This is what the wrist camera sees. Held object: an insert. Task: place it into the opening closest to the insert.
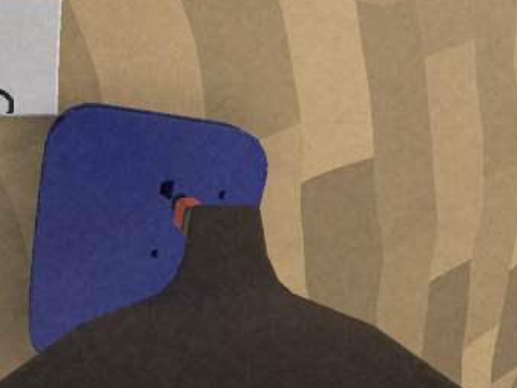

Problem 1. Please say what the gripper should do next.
Roll the insert 4.1° clockwise, as seen from its back end. Then slide it straight in.
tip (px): (176, 201)
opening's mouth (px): (166, 189)
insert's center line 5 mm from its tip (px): (183, 209)
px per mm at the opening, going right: 4.2
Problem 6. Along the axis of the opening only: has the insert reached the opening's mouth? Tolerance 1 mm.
no
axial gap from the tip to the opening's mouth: 8.0 mm
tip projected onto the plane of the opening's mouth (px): (166, 189)
